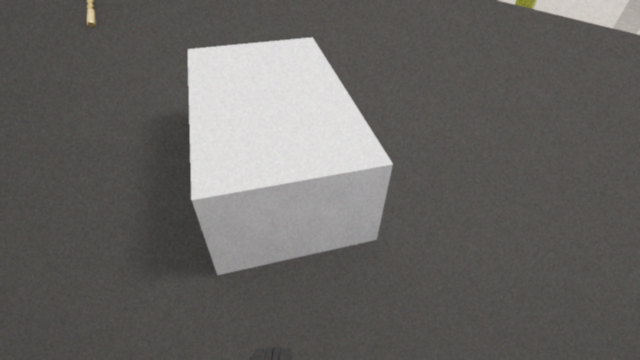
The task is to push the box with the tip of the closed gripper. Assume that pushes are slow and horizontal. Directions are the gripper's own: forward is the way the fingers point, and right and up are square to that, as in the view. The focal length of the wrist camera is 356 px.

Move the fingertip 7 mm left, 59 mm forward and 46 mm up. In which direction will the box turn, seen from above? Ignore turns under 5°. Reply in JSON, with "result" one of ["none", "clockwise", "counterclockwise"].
{"result": "none"}
